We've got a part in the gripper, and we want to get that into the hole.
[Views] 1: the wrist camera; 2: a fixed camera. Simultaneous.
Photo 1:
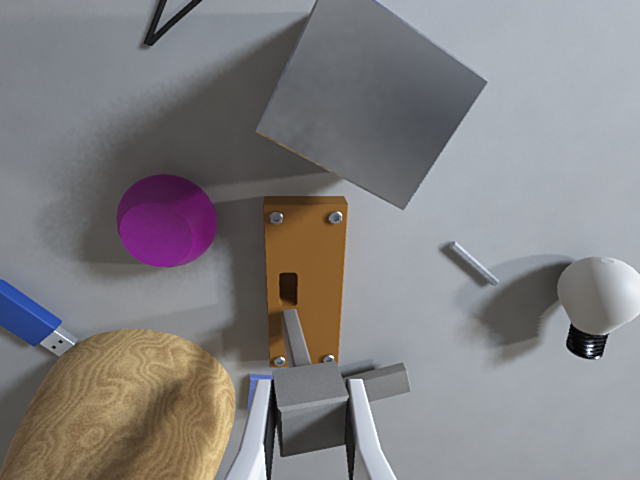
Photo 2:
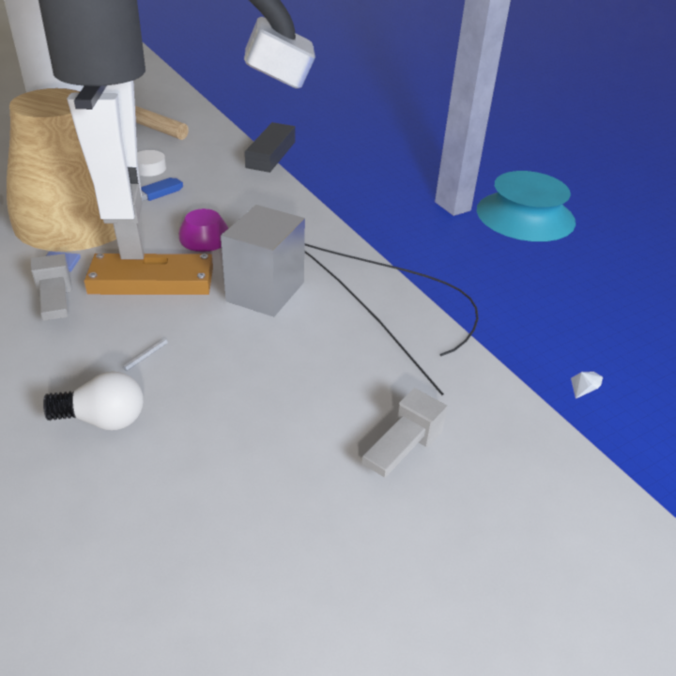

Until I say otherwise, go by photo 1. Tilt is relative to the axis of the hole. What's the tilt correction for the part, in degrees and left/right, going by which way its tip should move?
8° right

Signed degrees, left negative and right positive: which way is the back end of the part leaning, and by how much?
+8°

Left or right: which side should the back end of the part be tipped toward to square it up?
Left

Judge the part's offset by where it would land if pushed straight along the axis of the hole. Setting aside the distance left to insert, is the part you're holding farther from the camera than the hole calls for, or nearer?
Farther

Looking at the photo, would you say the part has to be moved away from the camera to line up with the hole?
No
